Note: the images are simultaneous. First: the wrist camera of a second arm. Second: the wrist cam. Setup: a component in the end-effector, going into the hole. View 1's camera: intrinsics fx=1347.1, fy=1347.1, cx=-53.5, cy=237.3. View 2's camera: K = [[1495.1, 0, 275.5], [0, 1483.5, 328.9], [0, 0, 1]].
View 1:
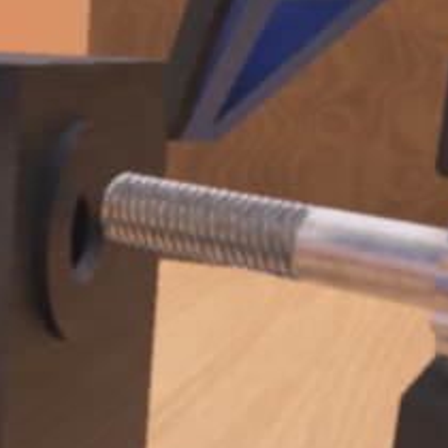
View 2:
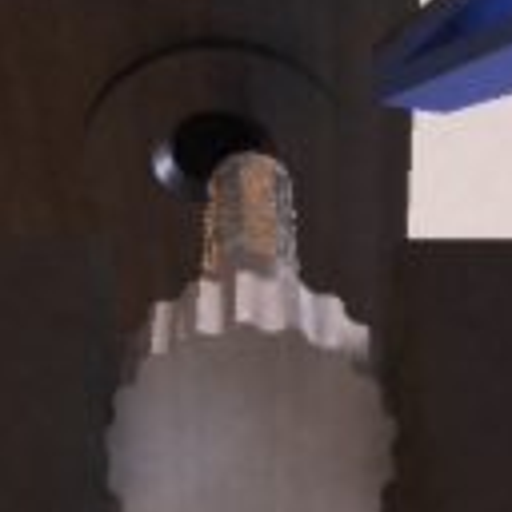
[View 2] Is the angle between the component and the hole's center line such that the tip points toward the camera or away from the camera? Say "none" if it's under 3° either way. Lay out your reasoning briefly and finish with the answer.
If it were straight, the component would be seen about 40° from end-on
It's seen about 20° from end-on
Its back end leans 40 - 20 = 20° toward the camera, so its tip points away from the camera
So: Away
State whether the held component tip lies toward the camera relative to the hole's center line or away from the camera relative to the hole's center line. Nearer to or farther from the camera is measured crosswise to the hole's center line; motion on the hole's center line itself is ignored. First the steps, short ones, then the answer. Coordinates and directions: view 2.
View 2: tip at [249, 190], hole at [215, 157]
View 1: tip at [121, 207], hole at [88, 232]
Let g be the gap along the axis, d the offset away from view 2's camera, and s the offset to the right in view 2
s ≈ 3.0 mm
In view 2 it looks 3.2 mm out along the axis: 0.63 g + 0.78 d - 0.01 s = 3.2
In view 1 it looks 3.4 mm out along the axis: 0.95 g + 0.32 d - 0.05 s = 3.4
Solving: g = 3.2 mm, d = 1.5 mm
So: Away
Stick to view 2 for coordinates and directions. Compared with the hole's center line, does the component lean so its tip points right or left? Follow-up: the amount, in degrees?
Right, 2°
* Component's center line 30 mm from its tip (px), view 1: [362, 255]
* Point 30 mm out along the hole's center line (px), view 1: [360, 262]
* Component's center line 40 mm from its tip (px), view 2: [249, 384]
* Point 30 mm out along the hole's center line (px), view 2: [226, 390]
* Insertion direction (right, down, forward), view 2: [-0.06, -0.72, 0.70]
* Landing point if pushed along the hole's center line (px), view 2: [248, 168]
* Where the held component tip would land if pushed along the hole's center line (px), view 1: [94, 204]
